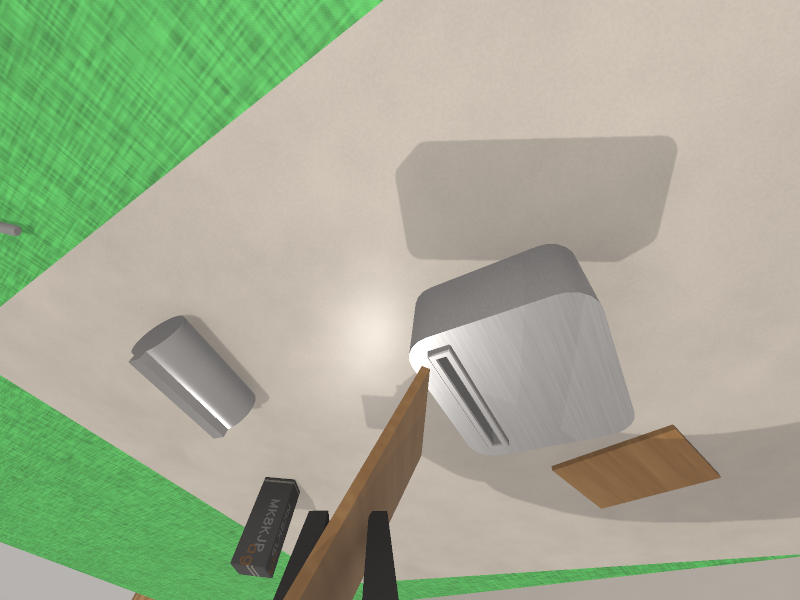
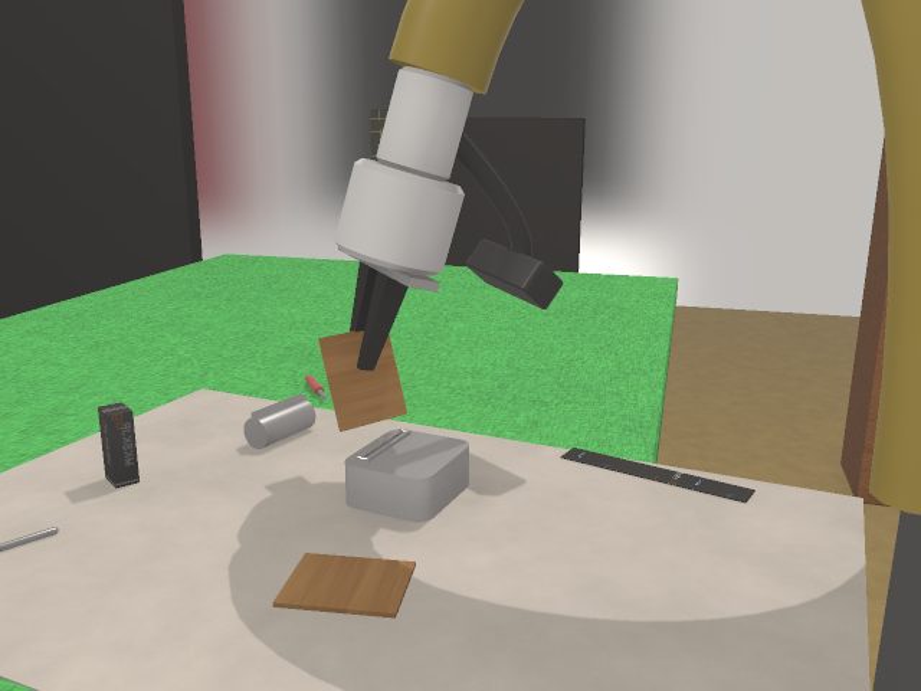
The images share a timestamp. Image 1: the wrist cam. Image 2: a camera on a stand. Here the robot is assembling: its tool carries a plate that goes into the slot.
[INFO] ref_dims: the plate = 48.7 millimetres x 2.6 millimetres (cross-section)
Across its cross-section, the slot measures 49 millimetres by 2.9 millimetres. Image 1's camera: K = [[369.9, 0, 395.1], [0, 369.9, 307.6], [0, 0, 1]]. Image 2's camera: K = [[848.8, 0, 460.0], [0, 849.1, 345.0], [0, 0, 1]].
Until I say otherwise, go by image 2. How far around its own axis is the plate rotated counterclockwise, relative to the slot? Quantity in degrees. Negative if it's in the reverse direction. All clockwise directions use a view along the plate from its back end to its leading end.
-31
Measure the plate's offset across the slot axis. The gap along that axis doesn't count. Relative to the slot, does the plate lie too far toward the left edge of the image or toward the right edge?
It lies too far toward the left edge.
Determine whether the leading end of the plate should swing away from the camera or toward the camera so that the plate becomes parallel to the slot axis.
Away
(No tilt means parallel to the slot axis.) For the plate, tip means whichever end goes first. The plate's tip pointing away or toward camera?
toward
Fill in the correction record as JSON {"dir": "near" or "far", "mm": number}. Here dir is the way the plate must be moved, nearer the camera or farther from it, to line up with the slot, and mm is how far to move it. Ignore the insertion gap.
{"dir": "near", "mm": 15.8}
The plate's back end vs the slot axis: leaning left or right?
Left
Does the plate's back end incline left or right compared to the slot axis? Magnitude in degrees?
12 degrees left
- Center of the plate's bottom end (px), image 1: [421, 416]
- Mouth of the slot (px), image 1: [472, 406]
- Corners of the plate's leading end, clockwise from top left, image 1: [422, 365], [430, 368], [421, 455], [415, 452]
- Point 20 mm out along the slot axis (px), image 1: [475, 460]
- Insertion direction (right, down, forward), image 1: [0.12, -0.60, 0.79]
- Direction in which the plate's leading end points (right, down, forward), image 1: [0.45, -0.57, 0.68]
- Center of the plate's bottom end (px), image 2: [374, 422]
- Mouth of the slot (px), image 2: [384, 442]
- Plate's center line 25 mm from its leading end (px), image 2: [365, 384]
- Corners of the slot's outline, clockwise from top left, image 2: [362, 456], [401, 430], [405, 430], [366, 456]
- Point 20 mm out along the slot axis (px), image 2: [384, 412]
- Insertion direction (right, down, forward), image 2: [-0.01, 0.97, 0.26]
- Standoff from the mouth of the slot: 7.8 mm
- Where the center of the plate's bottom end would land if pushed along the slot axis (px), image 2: [374, 434]
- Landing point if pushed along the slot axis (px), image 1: [423, 397]
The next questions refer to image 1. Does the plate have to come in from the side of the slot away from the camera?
No
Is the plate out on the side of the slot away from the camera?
No
